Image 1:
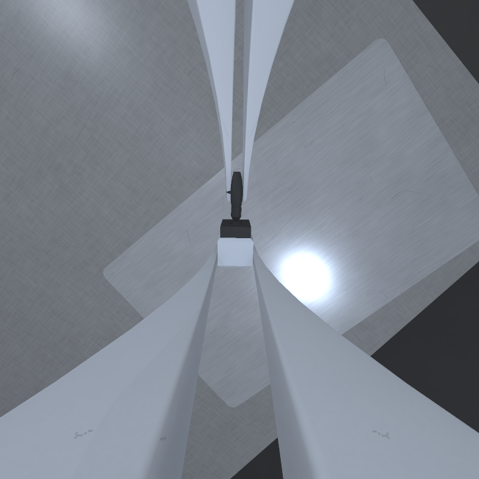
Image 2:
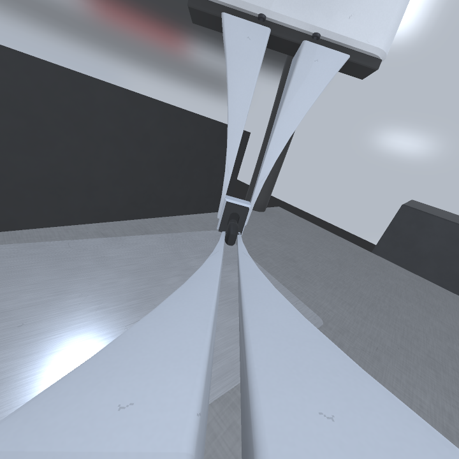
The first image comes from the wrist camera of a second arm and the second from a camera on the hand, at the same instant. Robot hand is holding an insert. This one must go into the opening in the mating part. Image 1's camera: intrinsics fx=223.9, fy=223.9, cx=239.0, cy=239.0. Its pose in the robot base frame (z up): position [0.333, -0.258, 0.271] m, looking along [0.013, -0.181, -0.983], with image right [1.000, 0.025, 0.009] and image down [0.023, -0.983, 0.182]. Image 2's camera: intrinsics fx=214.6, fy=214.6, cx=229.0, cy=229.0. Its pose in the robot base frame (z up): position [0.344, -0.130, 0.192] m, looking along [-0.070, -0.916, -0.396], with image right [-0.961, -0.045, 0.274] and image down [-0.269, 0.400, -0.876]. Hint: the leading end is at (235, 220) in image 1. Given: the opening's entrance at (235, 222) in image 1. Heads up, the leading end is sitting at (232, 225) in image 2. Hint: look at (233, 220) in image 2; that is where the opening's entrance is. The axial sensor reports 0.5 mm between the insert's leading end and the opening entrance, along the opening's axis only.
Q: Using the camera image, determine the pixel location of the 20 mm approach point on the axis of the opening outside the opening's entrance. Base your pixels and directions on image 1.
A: (236, 188)
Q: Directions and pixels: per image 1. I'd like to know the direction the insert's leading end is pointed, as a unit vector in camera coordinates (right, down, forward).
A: [-0.03, 0.96, 0.27]
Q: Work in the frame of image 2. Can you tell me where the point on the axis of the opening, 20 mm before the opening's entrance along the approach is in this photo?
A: (233, 229)
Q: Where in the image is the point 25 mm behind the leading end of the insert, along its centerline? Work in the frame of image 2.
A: (231, 237)
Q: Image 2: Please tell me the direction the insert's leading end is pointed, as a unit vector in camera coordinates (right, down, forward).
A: [0.02, -0.32, 0.95]
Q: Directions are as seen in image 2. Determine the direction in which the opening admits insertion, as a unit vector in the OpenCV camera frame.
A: [0.02, -0.32, 0.95]
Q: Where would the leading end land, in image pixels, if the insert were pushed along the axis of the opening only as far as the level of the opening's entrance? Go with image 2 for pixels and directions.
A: (232, 225)
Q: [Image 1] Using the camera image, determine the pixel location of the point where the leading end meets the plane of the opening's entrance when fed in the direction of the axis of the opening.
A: (235, 221)
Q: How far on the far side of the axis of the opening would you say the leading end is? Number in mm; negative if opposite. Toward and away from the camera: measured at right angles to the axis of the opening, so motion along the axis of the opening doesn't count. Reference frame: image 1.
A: 4
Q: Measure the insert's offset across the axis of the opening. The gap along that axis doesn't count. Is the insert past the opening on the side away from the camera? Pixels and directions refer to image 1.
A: Yes
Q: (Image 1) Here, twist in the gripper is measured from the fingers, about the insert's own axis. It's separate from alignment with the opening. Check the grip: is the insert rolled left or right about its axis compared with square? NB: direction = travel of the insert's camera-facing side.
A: left
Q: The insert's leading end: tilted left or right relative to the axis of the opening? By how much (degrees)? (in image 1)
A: 0 degrees
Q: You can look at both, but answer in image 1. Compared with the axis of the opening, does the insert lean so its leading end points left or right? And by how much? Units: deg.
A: 0 degrees
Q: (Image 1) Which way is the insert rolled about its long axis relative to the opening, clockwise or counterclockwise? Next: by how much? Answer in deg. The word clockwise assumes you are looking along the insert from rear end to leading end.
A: 0 degrees
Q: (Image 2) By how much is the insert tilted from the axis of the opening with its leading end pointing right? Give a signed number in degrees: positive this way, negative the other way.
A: 0
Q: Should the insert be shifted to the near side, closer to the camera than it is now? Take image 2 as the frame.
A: Yes
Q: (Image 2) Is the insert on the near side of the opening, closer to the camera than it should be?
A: No
